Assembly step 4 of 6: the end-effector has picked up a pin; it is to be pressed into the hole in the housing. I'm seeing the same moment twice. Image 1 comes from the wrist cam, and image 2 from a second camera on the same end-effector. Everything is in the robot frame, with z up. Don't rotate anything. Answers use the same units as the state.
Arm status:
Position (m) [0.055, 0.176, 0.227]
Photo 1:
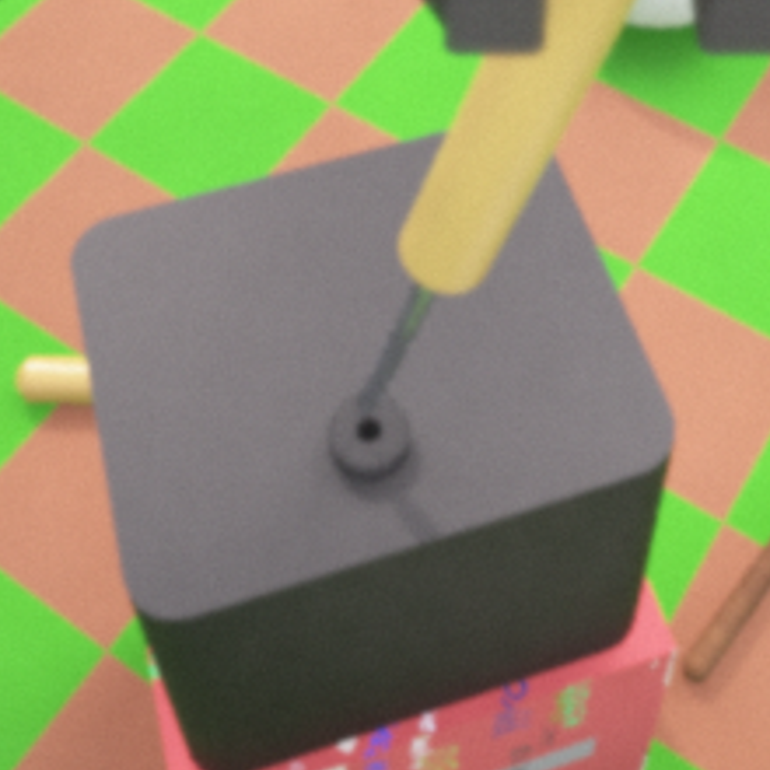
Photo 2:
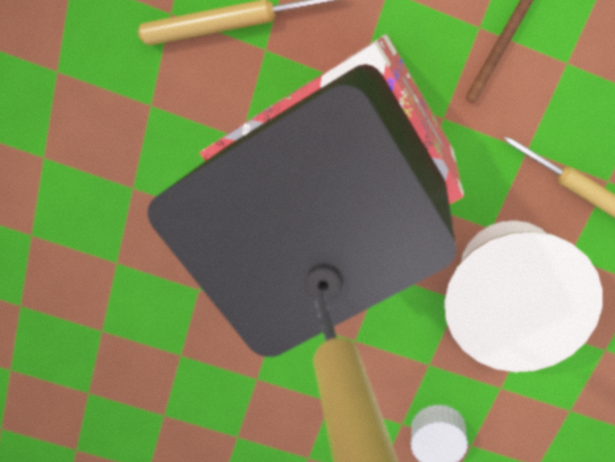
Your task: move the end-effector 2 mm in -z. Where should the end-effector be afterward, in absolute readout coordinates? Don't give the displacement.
[0.055, 0.176, 0.225]
